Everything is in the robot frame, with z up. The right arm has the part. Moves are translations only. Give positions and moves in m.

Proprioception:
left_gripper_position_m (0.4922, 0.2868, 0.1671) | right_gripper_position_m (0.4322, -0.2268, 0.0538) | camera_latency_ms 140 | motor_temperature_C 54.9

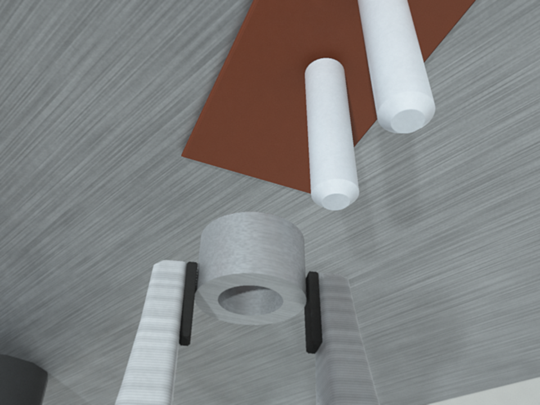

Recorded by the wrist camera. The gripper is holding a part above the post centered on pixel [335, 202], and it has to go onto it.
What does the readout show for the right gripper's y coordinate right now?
-0.2268 m
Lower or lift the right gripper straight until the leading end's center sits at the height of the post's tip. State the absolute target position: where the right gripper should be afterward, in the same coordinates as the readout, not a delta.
(0.4322, -0.2268, 0.0515)
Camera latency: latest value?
140 ms
